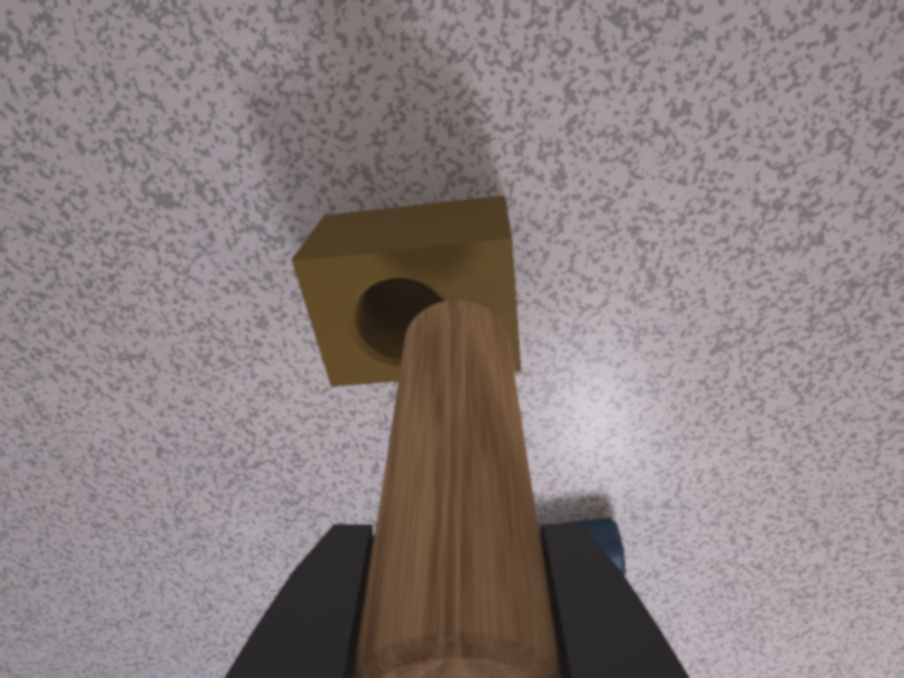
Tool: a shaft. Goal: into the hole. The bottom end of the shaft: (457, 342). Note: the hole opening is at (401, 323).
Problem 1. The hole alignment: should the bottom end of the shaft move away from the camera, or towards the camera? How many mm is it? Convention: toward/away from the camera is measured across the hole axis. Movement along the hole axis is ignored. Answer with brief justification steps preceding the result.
Leading end at (457, 342), hole at (401, 323)
Gap along the axis ≈ 19.9 mm
Pushed straight in, it lands at (458, 307)
Its miss has a component of 24.1 px towards the camera
Scale that way ≈ 2.75 px/mm
Offset = 24.1 / 2.75 = 8.8 mm
So: 8.8 mm away

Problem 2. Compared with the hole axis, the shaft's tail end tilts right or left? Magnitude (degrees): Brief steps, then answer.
Leading end at (457, 342)
50 mm back along its center line: (457, 483)
If it were straight, that would be at (450, 480)
The difference has a component of 7.3 px right
At about 5.07 px/mm, that's 7.3 / 5.07 = 1.4 mm
Its tail end leans asin(1.4 / 50) = 2° that way, so its leading end points left
So: 2° right

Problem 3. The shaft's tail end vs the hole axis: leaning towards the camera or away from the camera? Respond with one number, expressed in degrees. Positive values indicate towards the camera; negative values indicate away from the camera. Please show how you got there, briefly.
If it were straight, the shaft would be seen about 33° from end-on
It's seen about 34° from end-on
Its tail end leans 34 - 33 = 1° away from the camera, so its leading end points towards the camera
So: -1

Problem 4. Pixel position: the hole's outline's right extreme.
(449, 330)

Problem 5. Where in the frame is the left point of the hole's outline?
(353, 316)

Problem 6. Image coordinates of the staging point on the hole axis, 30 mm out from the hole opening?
(388, 380)

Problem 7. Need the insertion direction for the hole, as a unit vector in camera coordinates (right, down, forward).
[0.03, -0.52, 0.85]

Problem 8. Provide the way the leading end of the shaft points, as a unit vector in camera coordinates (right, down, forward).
[0.00, -0.53, 0.85]

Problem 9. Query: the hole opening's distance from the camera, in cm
16.6 cm

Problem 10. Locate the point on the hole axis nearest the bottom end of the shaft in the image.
(393, 359)

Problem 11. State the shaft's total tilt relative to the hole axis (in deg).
2
